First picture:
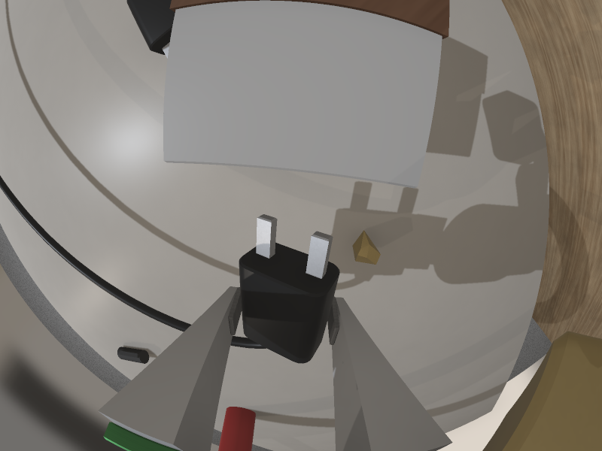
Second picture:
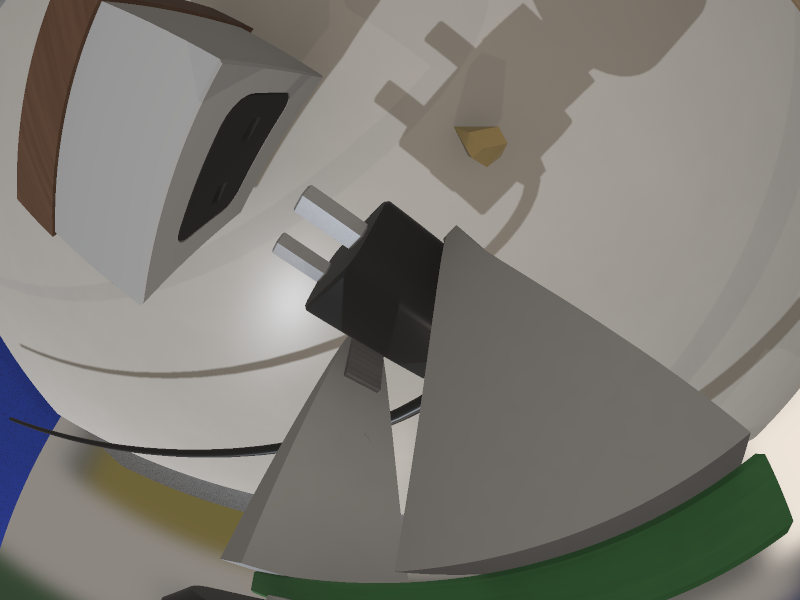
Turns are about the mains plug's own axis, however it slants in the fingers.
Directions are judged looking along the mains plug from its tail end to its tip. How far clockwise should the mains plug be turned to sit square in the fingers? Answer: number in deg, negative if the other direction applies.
26
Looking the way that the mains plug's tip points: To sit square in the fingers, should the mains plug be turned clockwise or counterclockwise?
Clockwise
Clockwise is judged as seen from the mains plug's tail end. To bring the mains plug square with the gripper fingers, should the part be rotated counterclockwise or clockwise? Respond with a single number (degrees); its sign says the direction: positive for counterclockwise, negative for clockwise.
-26
